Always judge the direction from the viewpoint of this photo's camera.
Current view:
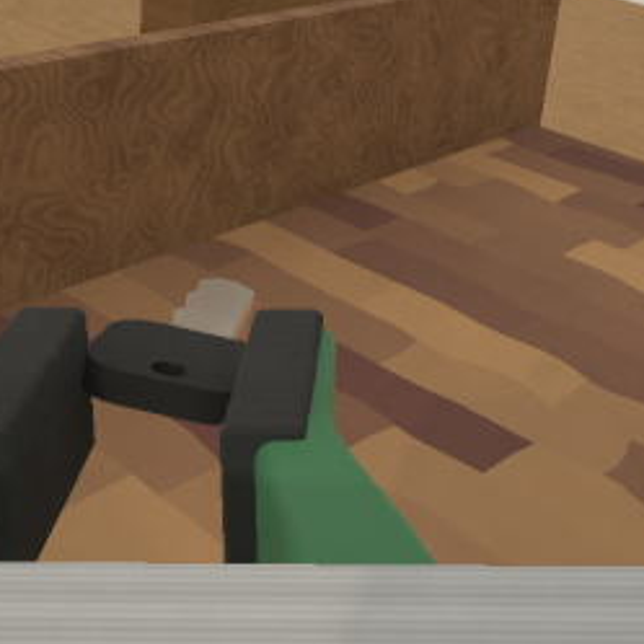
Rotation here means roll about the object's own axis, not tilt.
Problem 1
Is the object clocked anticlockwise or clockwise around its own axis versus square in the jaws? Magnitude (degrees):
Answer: 12 deg clockwise

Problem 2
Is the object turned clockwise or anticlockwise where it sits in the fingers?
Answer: clockwise
